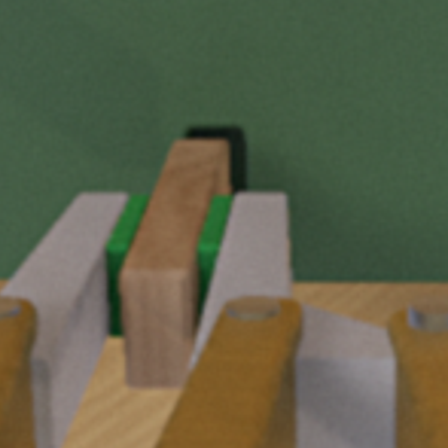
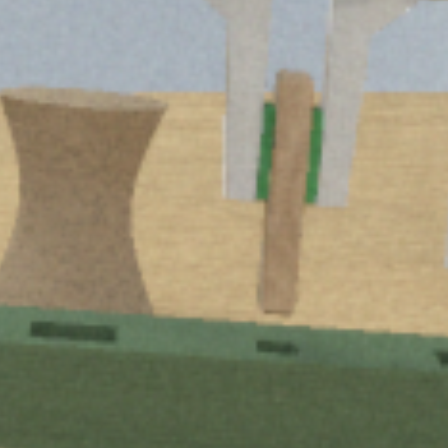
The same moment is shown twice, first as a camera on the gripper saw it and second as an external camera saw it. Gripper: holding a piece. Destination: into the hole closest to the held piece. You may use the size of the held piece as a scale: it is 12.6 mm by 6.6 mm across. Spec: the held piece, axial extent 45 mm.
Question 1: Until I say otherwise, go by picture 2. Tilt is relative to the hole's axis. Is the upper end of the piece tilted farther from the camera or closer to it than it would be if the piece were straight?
closer
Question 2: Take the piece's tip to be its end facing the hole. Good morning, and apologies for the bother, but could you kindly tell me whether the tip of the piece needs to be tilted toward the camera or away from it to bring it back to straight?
Toward
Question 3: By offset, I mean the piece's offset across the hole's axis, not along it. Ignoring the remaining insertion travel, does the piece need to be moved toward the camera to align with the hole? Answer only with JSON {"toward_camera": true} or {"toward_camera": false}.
{"toward_camera": true}
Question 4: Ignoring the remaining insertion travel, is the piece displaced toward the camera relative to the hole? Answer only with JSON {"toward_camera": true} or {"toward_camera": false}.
{"toward_camera": false}
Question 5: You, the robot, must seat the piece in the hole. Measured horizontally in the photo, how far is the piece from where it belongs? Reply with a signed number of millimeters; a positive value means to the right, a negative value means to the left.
-1.1 mm
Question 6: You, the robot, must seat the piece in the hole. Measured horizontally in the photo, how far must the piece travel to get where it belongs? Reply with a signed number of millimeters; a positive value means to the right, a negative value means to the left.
+1.1 mm
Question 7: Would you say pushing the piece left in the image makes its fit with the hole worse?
Yes
